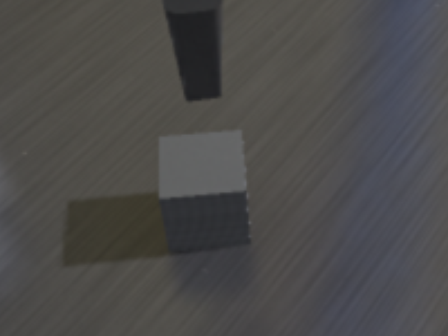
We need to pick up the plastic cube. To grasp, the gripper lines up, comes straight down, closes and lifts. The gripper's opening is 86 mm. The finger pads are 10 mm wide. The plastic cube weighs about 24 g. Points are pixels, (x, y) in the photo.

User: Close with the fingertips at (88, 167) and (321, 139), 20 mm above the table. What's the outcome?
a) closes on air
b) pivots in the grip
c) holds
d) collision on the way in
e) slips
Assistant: c
